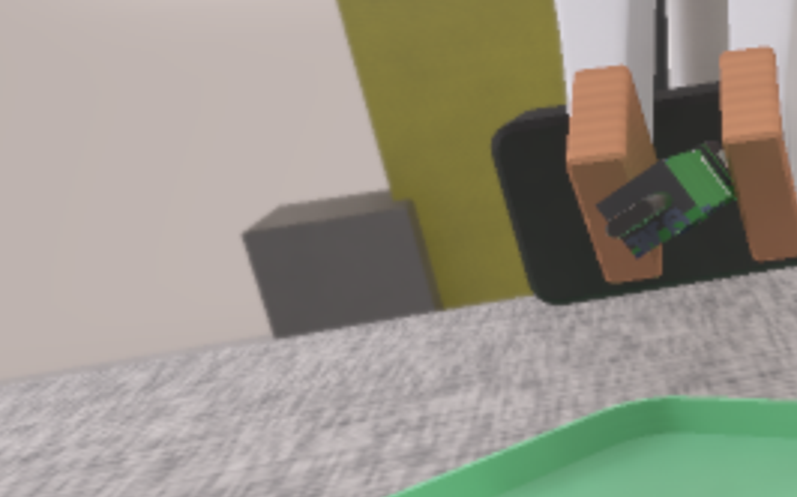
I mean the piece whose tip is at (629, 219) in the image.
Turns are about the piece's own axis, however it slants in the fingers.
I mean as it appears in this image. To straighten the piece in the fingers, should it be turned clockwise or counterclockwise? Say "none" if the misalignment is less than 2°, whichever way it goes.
Clockwise
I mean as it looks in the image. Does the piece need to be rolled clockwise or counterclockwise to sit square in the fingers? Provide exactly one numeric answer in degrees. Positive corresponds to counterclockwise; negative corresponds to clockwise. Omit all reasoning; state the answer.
-26
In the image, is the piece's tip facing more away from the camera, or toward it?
Toward
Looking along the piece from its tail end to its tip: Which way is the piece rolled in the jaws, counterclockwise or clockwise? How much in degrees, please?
Clockwise, 26°
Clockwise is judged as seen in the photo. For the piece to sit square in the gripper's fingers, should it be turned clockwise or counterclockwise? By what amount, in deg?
Clockwise, 26°
